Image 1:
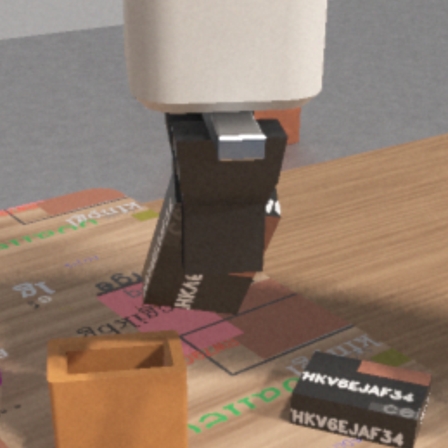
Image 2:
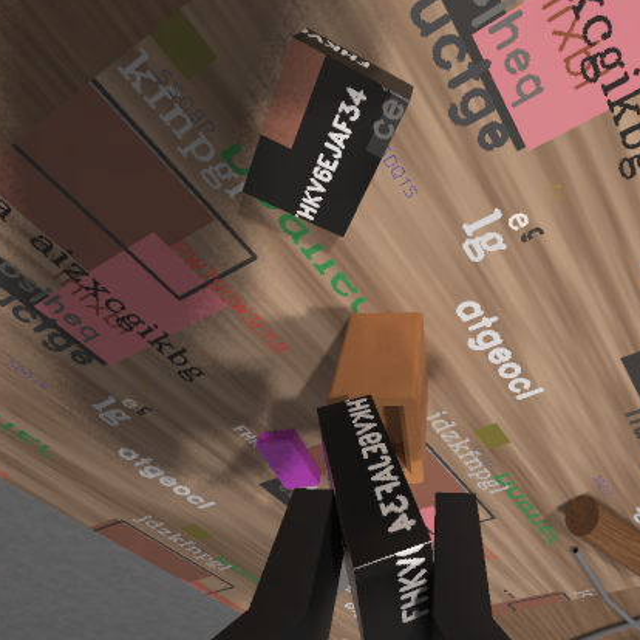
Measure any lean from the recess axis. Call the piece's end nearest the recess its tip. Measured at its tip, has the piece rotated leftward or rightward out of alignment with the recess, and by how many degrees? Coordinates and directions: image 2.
Leftward, 19°
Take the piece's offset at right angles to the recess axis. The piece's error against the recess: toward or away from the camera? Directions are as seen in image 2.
Toward
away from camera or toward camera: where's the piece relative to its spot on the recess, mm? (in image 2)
toward camera, 25.1 mm
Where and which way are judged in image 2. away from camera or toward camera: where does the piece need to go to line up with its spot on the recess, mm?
away from camera, 25.1 mm
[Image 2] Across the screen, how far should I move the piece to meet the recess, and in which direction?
8.2 mm to the right
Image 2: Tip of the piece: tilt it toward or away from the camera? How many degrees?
Toward, 17°
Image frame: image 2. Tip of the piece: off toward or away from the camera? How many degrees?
Away, 17°
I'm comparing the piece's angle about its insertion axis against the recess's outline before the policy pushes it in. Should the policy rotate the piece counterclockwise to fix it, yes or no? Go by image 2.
Yes.
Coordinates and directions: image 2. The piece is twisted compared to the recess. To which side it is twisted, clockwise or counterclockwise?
Clockwise
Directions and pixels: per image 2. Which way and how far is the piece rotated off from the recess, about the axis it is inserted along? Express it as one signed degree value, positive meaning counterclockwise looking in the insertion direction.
-2°
